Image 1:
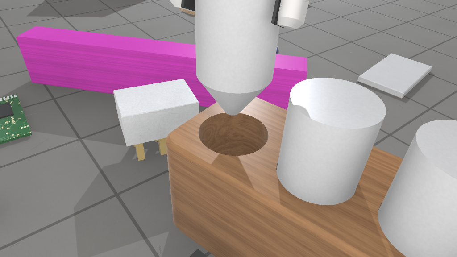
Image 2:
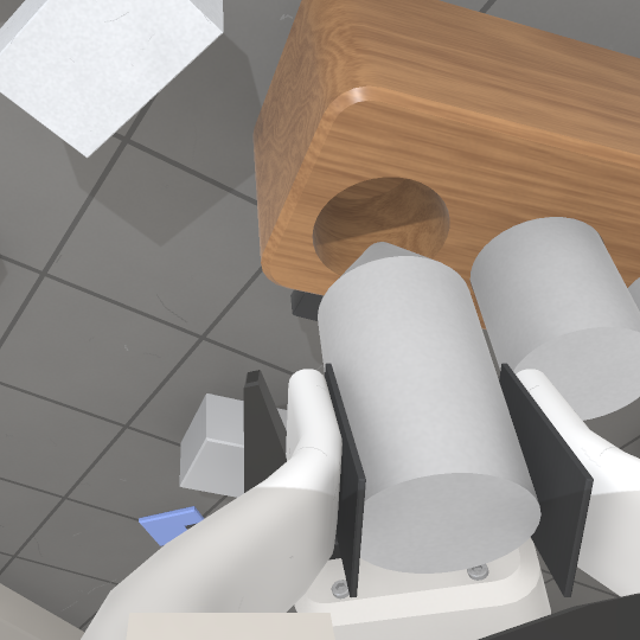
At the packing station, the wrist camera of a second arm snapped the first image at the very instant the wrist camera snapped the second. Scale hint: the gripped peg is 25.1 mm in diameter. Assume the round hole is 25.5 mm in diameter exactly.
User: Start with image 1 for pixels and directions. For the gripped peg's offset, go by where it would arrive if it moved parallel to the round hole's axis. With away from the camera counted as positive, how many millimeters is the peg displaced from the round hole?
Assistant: 2.2 mm
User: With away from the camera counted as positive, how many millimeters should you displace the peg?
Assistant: -2.2 mm
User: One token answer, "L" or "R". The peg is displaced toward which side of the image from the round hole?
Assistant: L
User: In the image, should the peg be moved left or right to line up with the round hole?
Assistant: Right
